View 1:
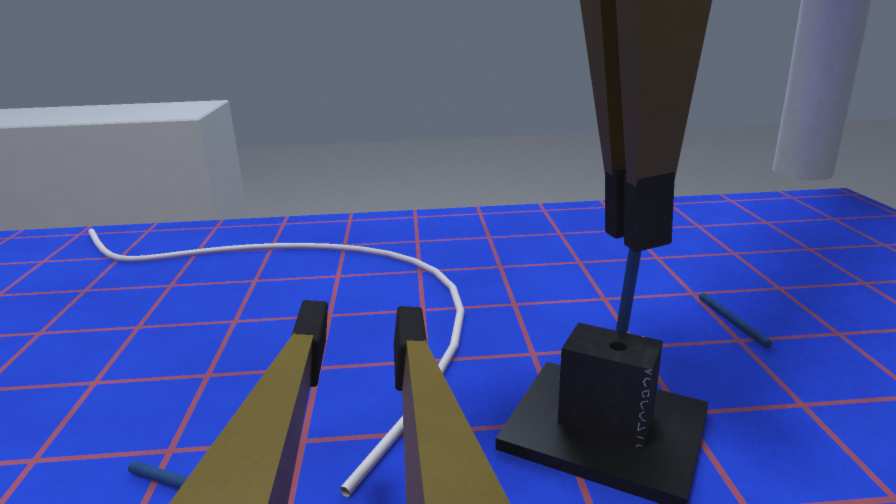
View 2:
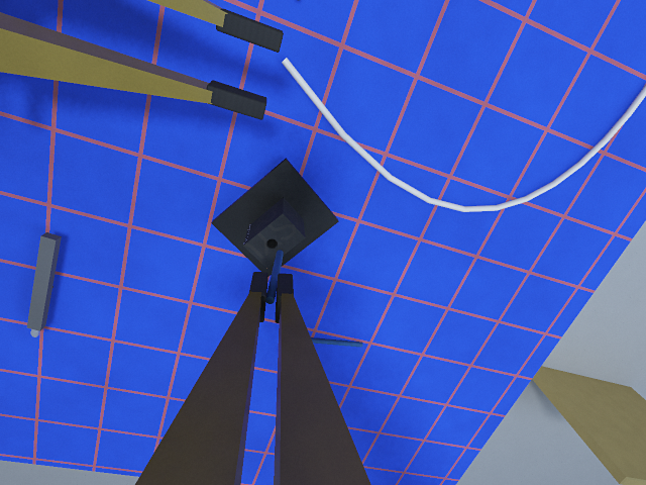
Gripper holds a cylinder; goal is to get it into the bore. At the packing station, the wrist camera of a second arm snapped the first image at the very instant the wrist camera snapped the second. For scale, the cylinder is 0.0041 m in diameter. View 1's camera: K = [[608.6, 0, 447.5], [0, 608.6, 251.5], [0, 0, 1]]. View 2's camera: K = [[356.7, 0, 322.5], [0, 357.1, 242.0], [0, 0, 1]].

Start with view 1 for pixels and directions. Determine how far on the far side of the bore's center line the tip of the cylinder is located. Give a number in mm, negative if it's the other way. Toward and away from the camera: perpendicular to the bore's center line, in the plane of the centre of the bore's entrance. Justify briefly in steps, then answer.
View 1: tip at (621, 333), bore at (618, 345)
View 2: tip at (280, 251), bore at (271, 244)
Let g be the gap along the axis, d the offset away from view 1's camera, and s the offset to the right in view 1
s ≈ 0.5 mm
In view 1 it looks 4.4 mm out along the axis: 0.86 g + 0.51 d = 4.4
In view 2 it looks 5.1 mm across the axis (right is positive): 0.84 d - 0.53 s = 5.1
Solving: g = 1.3 mm, d = 6.4 mm
Answer: 6.4

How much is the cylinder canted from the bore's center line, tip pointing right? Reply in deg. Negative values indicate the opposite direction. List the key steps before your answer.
Tip at (621, 333)
30 mm back along its center line: (634, 257)
If it were straight, that would be at (628, 254)
The difference has a component of 5.3 px right
At about 3.15 px/mm, that's 5.3 / 3.15 = 1.7 mm
Its tail end leans asin(1.7 / 30) = 3° that way, so its tip points left
Answer: -3
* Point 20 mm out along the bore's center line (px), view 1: (623, 293)
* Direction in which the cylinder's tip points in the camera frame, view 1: [-0.01, 0.89, 0.45]
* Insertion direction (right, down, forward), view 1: [0.03, 0.92, 0.39]
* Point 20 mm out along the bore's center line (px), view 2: (270, 259)
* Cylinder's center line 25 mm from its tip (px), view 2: (275, 273)
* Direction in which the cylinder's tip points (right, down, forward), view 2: [-0.02, -0.41, 0.91]
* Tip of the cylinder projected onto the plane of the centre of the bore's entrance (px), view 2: (280, 250)
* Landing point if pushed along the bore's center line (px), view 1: (621, 336)

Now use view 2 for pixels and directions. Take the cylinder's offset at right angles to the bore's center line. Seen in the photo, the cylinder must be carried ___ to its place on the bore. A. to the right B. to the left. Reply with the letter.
B

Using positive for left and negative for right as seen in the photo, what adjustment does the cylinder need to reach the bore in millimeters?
+5.0 mm
